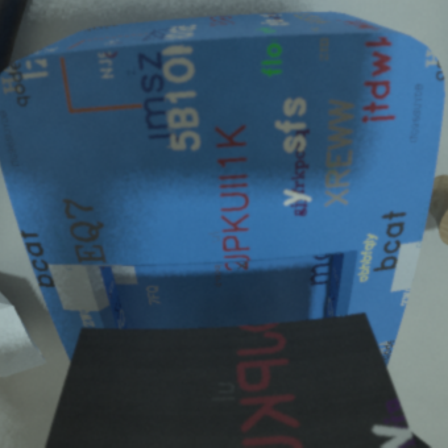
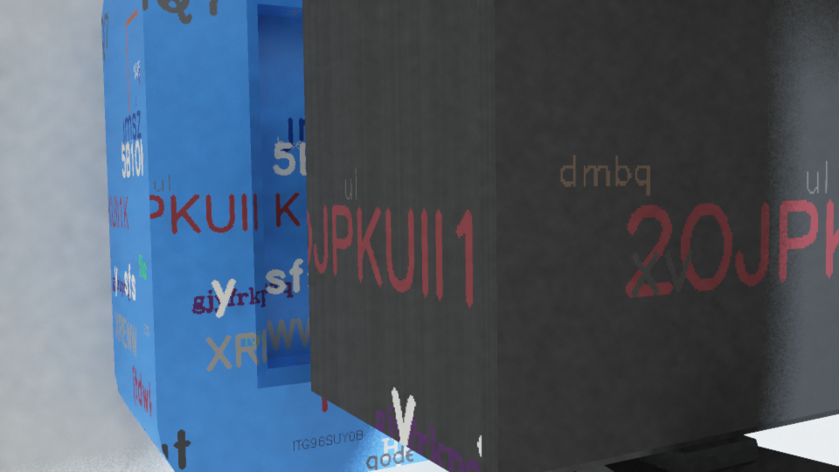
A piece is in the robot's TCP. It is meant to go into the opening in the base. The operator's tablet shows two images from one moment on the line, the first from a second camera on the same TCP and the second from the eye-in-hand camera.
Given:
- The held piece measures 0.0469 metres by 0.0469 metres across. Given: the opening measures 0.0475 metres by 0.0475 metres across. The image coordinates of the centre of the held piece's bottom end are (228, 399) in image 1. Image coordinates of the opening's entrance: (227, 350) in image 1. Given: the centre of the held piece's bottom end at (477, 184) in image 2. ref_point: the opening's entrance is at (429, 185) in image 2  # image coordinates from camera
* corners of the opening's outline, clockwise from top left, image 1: (96, 272), (346, 259), (323, 397), (139, 406)
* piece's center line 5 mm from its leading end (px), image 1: (229, 420)
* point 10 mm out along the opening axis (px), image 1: (228, 386)
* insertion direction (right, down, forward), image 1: [0.01, -0.36, 0.93]
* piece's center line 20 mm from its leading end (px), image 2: (577, 183)
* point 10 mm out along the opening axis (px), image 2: (466, 184)
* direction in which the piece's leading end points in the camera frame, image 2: [-0.47, -0.05, 0.88]
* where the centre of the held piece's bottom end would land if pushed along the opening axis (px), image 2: (428, 185)
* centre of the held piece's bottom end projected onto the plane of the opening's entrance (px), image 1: (227, 351)

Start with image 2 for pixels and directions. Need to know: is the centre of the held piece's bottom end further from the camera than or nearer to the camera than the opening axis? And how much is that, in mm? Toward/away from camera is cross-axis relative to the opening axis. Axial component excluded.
nearer, 0.2 mm

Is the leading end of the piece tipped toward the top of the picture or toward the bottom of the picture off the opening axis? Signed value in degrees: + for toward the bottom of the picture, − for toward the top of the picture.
0
